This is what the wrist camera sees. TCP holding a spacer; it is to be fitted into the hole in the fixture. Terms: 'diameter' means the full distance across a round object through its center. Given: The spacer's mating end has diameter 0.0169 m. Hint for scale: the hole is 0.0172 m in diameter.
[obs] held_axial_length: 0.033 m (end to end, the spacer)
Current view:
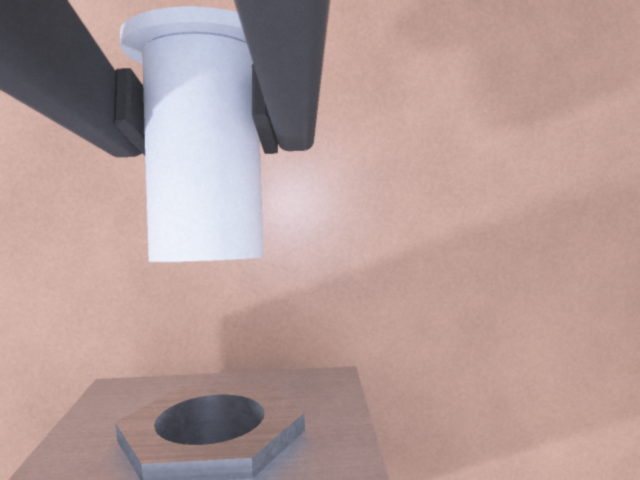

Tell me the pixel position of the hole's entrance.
(210, 417)
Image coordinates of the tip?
(207, 259)
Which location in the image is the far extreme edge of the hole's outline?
(209, 395)
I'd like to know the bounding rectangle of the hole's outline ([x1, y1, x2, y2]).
[154, 394, 264, 444]
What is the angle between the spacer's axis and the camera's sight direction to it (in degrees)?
88.8
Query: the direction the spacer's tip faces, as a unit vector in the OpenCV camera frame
[0.03, 1.00, 0.00]
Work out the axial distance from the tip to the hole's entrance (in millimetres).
25.6
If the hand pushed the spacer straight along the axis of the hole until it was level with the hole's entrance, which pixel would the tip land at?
(218, 418)
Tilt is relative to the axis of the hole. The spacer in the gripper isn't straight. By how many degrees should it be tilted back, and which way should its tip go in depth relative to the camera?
9.0°, tip away from the camera
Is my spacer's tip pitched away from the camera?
No.
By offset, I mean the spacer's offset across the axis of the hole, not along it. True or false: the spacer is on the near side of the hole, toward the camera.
True
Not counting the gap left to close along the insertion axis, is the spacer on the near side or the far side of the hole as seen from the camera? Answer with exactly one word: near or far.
near
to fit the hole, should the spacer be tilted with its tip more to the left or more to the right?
right
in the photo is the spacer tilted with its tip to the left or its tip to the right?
left
